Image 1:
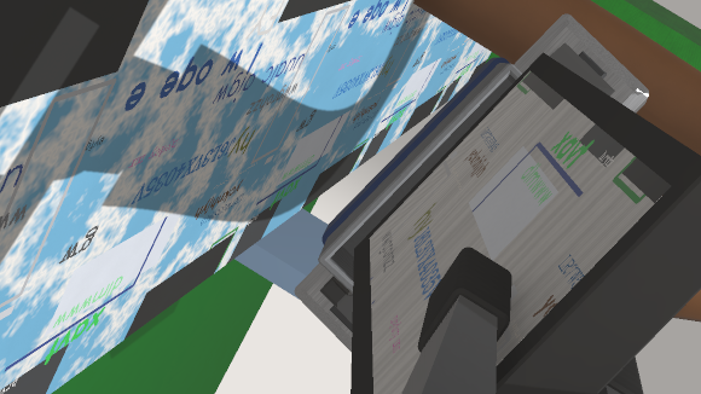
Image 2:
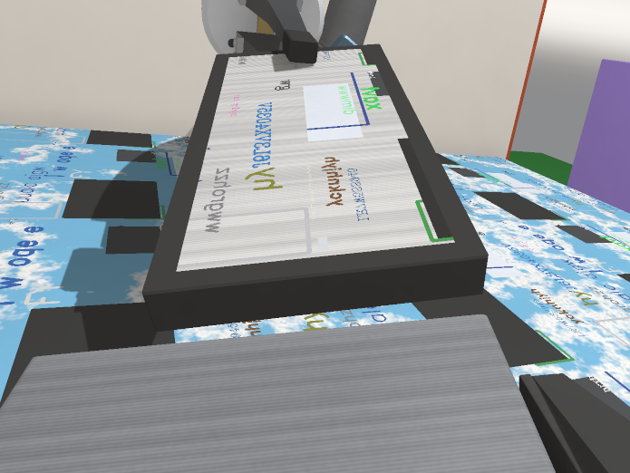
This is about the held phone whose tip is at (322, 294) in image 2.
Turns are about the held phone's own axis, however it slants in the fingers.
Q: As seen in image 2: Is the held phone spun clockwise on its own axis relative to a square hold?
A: no

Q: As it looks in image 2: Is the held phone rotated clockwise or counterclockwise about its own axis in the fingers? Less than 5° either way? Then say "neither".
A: counterclockwise

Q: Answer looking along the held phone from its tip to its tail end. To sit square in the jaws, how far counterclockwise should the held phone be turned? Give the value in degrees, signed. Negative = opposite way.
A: -10.8
